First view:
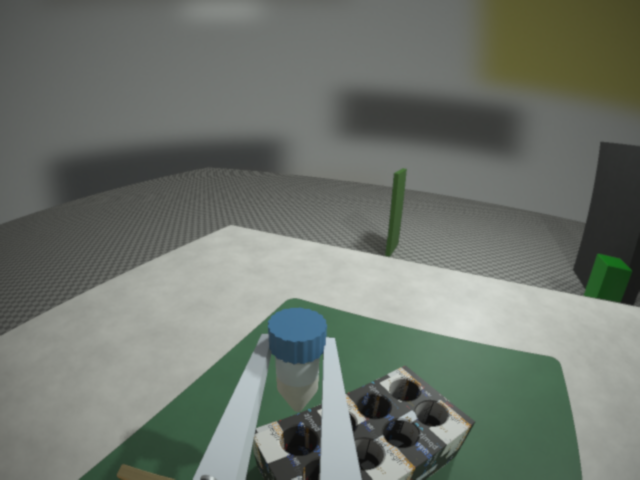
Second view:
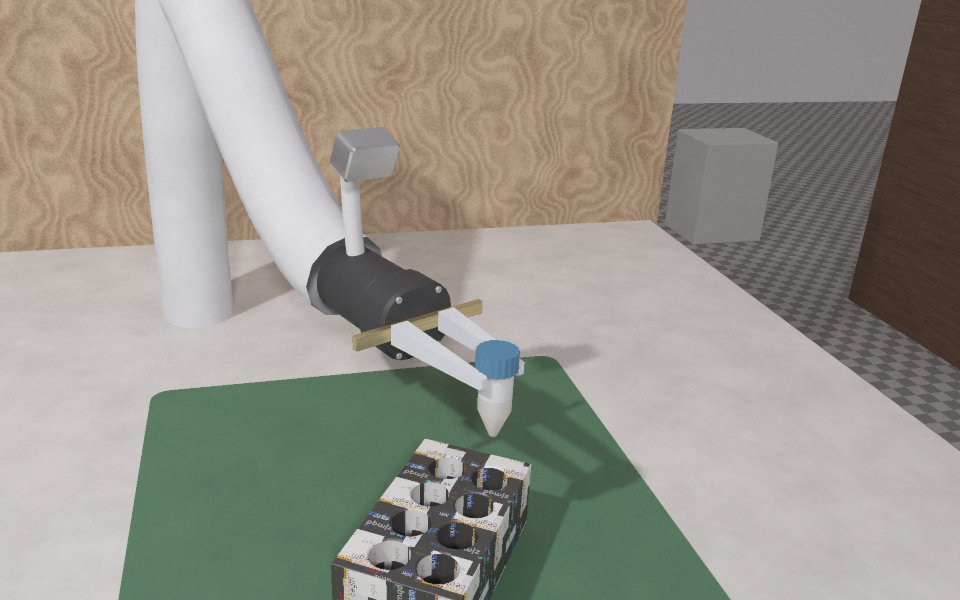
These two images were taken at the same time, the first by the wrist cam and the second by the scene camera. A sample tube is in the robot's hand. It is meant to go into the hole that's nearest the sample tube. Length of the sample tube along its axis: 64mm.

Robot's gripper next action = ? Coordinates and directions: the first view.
It's lined up and straight, so slide it straight in.
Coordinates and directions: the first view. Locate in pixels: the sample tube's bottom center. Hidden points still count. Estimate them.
(297,408)
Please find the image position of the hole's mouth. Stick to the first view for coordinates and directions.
(298,439)
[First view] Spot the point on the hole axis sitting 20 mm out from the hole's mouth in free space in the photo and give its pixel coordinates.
(298,422)
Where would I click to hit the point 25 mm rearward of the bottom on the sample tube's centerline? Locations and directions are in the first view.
(297,380)
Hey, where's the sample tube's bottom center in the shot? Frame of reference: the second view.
(492,434)
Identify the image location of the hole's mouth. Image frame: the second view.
(490,477)
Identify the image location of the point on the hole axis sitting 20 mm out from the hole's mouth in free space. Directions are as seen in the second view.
(491,453)
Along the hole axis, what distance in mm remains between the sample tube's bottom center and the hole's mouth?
35.1 mm
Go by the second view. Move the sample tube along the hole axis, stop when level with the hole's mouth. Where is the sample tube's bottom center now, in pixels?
(490,477)
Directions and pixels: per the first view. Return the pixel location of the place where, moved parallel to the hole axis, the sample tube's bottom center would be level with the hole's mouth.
(298,439)
